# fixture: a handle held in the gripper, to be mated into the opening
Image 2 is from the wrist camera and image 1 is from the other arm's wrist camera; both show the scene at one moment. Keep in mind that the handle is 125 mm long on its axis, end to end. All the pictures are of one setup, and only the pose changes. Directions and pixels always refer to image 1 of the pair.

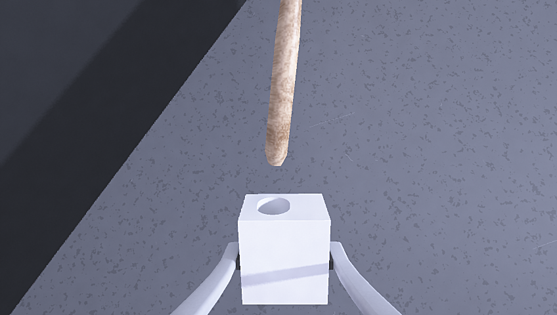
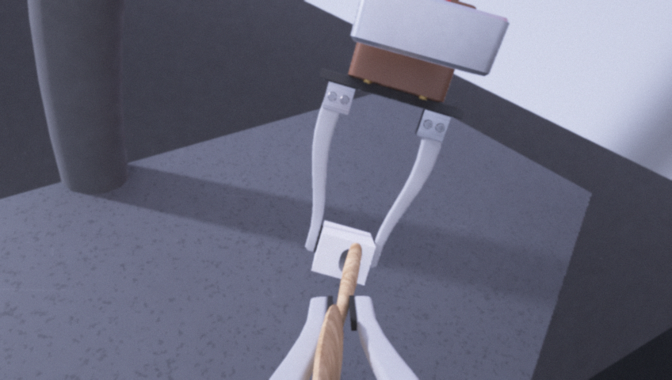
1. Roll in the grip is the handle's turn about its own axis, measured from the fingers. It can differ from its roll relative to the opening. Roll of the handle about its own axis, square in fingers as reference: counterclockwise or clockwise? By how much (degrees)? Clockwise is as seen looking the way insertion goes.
Counterclockwise, 0.3 degrees

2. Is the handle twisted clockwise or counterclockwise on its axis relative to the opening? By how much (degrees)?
Counterclockwise, 17.6 degrees

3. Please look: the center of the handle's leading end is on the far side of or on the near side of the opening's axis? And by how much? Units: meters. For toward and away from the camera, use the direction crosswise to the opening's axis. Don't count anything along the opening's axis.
Near side, 0.0153 m
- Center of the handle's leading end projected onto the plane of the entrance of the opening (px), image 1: (275, 222)
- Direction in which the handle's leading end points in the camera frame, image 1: [-0.10, 0.97, 0.21]

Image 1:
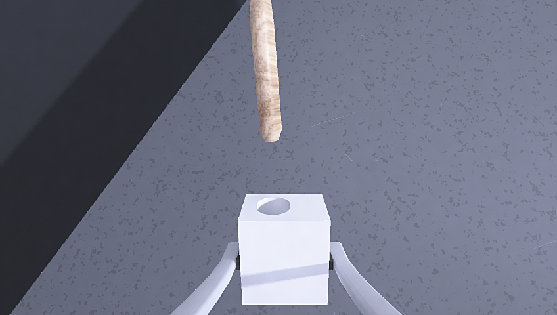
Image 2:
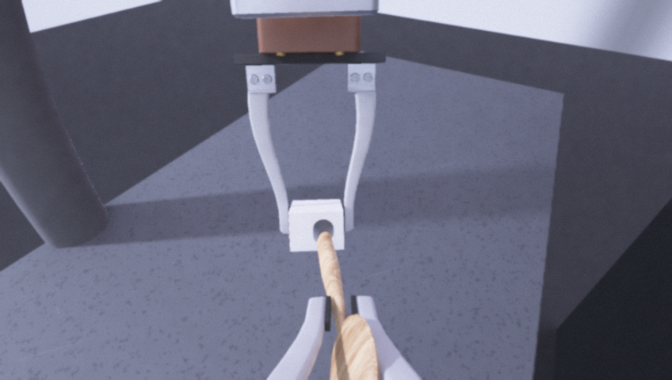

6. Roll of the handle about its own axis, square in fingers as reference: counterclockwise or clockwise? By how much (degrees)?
Clockwise, 24.3 degrees

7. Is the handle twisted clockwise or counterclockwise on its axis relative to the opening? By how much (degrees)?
Clockwise, 23.9 degrees

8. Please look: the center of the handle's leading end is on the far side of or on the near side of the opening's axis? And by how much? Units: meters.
Near side, 0.0056 m
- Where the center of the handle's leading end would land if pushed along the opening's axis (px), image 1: (273, 211)
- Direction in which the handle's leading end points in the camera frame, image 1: [0.08, 0.98, 0.19]
